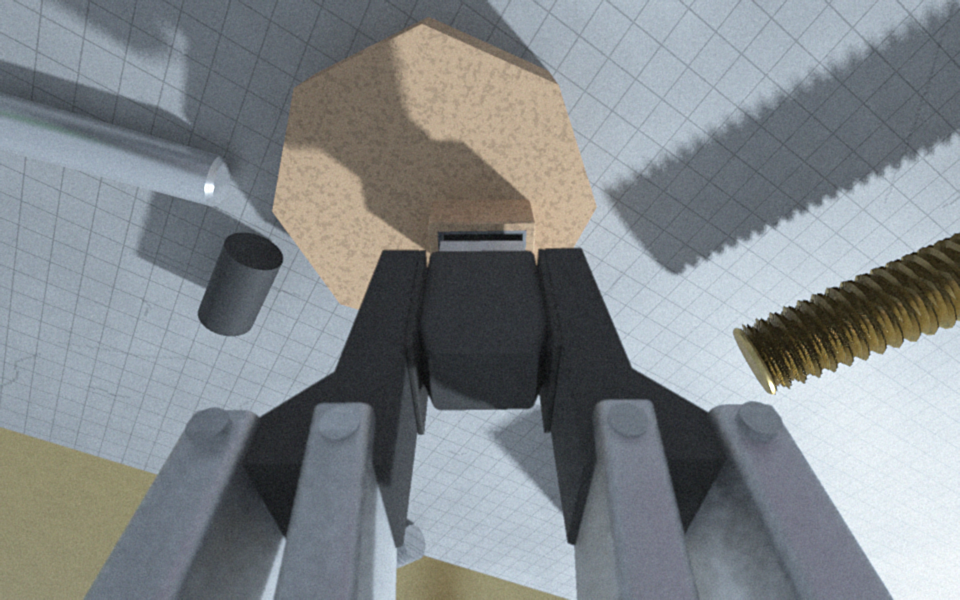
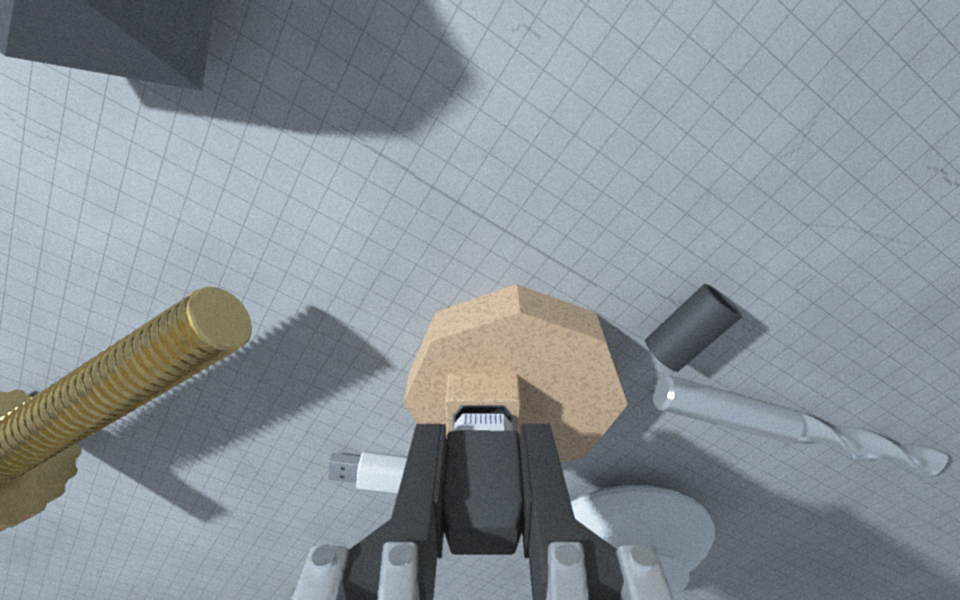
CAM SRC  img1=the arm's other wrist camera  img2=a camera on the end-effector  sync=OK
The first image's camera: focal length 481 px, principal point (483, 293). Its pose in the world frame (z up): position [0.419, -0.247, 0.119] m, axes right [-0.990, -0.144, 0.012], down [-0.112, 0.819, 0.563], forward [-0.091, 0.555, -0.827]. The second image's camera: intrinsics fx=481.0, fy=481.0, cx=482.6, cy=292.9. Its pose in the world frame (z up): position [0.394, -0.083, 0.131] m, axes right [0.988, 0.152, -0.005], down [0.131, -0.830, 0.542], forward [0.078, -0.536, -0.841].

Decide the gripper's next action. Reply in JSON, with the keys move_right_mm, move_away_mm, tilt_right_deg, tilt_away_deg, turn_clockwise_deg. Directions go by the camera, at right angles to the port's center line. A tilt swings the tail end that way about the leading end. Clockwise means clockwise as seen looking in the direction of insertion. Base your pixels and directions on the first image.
{"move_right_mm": 0.0, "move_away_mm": 0.0, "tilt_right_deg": 0, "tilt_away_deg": 0, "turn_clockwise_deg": 0}
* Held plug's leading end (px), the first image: (482, 261)
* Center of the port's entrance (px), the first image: (482, 255)
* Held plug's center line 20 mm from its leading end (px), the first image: (482, 318)
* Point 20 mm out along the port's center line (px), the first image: (483, 309)
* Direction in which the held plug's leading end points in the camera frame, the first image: [-0.01, -0.56, 0.83]
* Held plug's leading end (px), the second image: (483, 425)
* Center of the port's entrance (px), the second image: (483, 418)
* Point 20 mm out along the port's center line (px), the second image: (482, 474)
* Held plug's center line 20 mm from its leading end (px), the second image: (483, 482)
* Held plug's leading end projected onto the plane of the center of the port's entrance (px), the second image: (483, 418)
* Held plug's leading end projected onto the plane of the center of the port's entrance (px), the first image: (481, 255)
